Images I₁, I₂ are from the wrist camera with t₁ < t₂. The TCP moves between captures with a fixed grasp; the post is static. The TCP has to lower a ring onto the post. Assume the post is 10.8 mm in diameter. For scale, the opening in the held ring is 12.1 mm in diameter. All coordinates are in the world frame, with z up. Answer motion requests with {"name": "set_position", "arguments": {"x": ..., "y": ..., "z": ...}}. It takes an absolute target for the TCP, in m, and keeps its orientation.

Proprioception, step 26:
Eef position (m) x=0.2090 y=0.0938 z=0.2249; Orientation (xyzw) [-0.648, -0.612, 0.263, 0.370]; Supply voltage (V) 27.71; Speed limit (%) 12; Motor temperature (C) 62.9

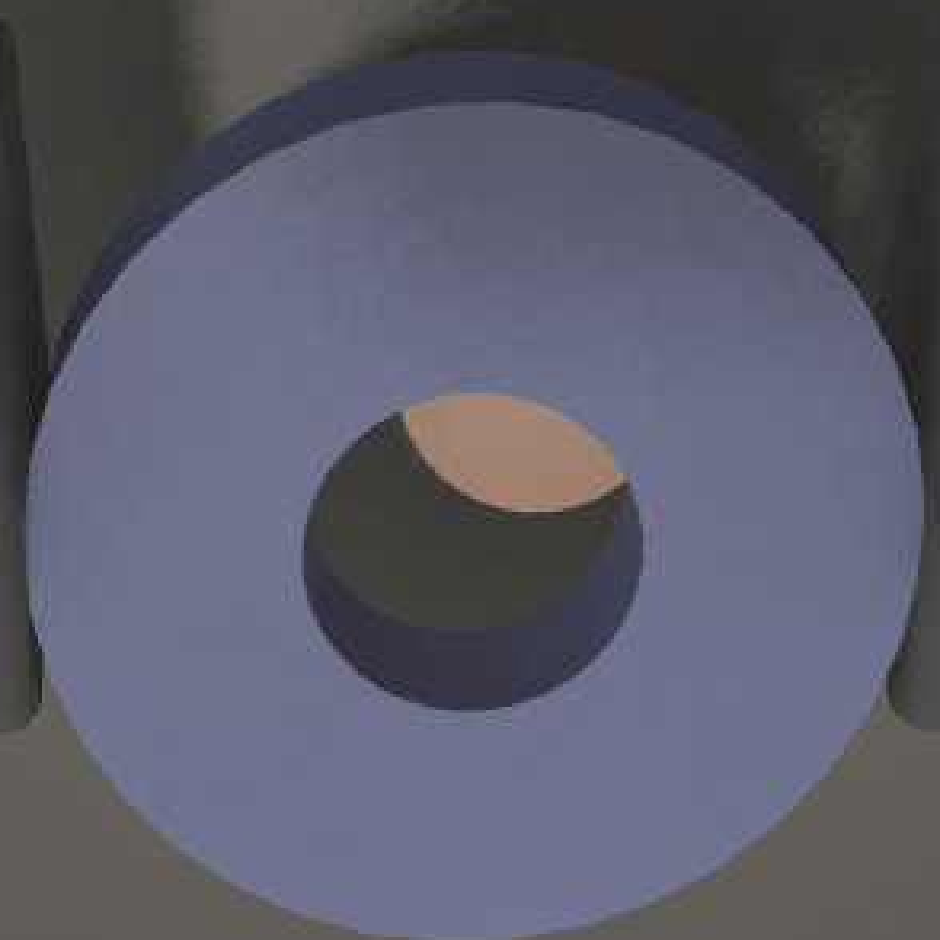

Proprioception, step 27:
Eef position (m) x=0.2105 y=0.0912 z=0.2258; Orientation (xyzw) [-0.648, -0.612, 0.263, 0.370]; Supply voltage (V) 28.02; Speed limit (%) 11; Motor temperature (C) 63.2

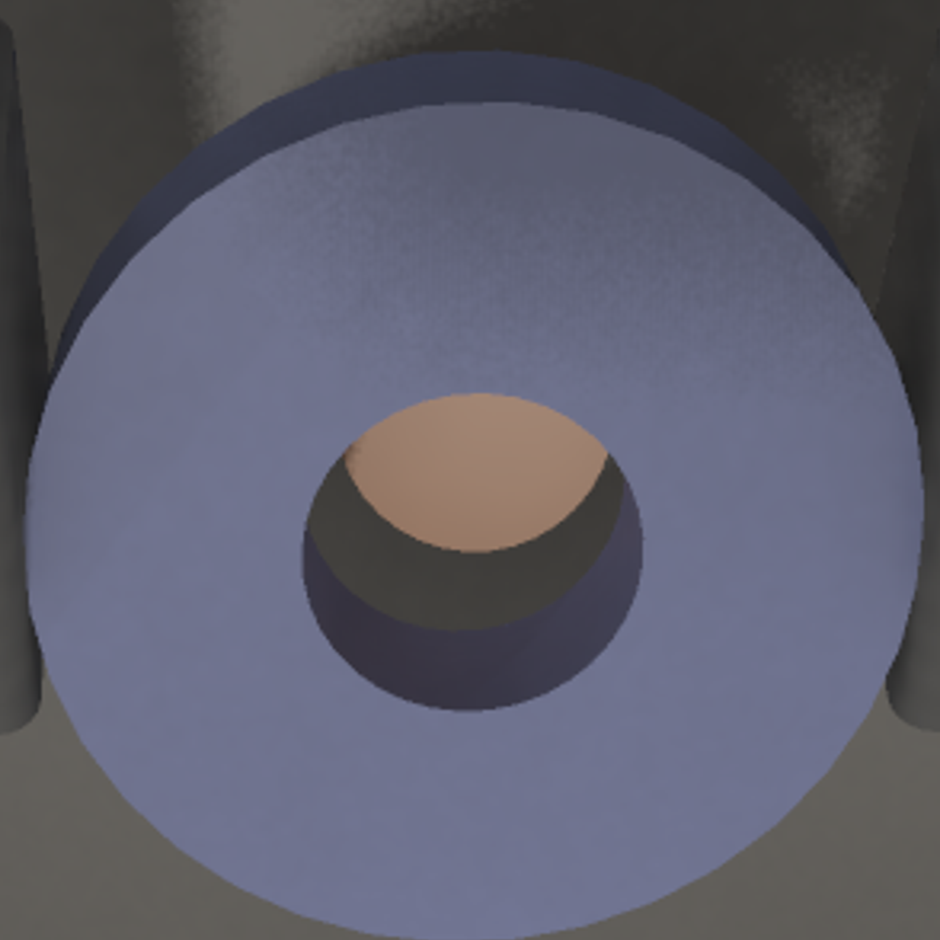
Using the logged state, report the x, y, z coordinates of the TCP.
x=0.2105 y=0.0912 z=0.2258
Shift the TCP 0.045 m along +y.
{"name": "set_position", "arguments": {"x": 0.2105, "y": 0.1362, "z": 0.2258}}
